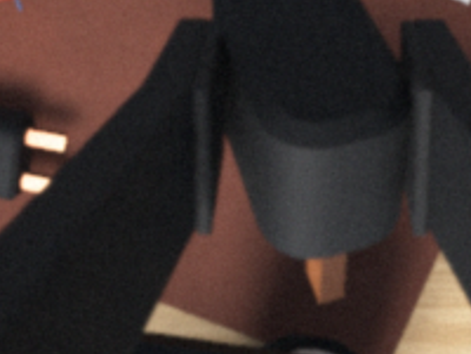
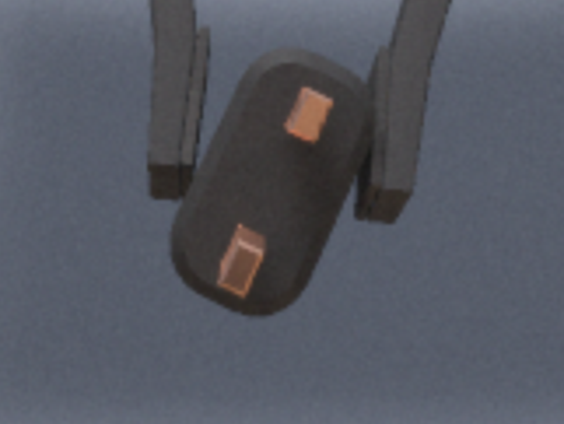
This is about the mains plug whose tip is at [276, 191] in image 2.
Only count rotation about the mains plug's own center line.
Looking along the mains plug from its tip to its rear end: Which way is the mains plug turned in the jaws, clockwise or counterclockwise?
Clockwise
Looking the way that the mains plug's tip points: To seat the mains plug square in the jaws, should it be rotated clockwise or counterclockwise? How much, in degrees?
Clockwise, 19°
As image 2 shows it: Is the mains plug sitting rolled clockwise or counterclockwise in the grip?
Clockwise
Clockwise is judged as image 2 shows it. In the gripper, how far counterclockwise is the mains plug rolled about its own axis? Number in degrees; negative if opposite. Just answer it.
-19
